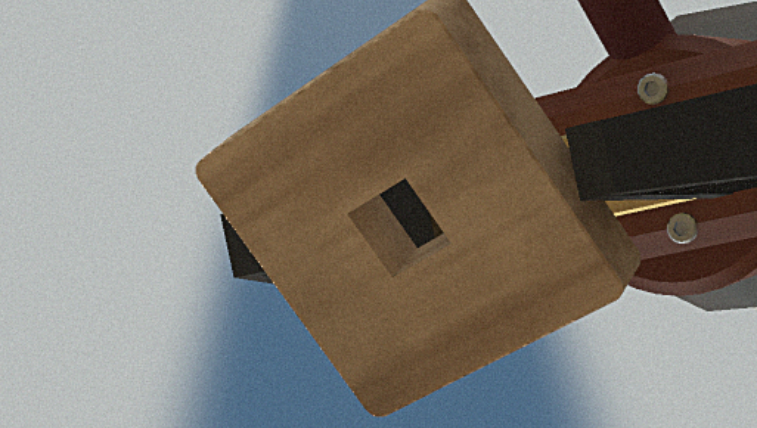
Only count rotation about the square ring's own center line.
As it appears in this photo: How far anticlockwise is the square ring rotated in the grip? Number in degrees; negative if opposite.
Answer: 16.2
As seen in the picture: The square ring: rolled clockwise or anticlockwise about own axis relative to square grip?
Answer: anticlockwise
